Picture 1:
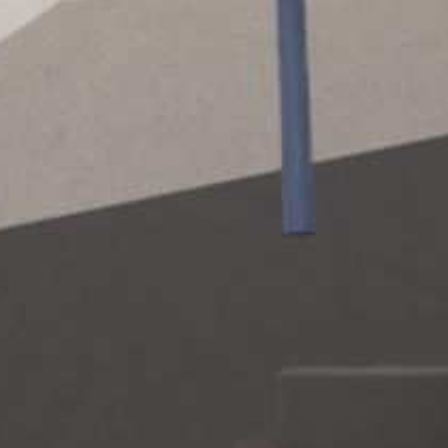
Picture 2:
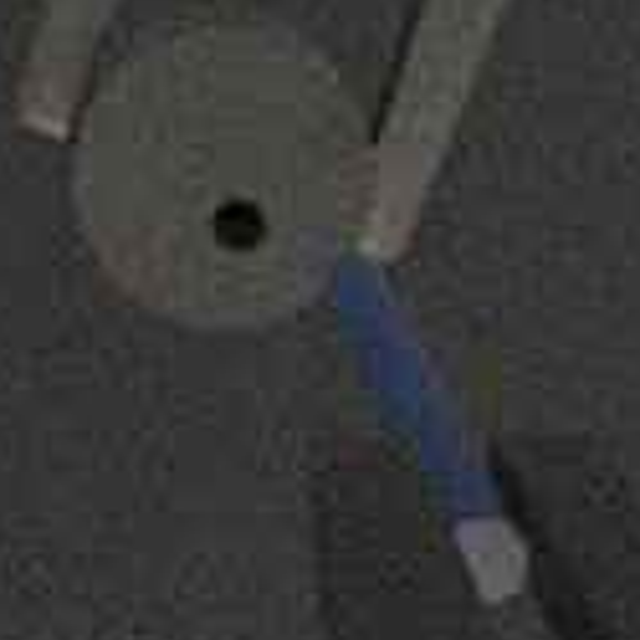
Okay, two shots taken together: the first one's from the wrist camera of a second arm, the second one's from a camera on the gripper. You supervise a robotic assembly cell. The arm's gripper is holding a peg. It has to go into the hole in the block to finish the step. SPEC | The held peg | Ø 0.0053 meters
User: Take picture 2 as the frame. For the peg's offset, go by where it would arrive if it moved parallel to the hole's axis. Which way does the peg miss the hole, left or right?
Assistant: right
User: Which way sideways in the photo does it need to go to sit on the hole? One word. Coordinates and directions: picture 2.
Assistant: left
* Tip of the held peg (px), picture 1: (300, 233)
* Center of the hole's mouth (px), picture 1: (351, 368)
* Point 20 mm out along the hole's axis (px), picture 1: (346, 247)
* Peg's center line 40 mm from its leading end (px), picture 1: (291, 8)
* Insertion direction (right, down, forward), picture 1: [0.01, 0.97, -0.24]
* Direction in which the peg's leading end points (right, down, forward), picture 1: [0.02, 0.97, -0.23]
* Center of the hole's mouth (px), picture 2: (239, 226)
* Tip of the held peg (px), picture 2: (351, 279)
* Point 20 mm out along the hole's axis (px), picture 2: (252, 281)
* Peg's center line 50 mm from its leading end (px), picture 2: (450, 486)
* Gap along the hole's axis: 21.9 mm
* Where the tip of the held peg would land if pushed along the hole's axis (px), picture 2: (326, 219)
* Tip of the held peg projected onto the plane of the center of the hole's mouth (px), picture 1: (304, 370)
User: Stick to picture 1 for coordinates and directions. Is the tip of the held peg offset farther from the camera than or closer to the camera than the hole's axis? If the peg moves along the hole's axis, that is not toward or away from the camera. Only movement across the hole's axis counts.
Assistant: Closer
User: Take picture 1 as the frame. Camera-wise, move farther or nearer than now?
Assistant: Farther
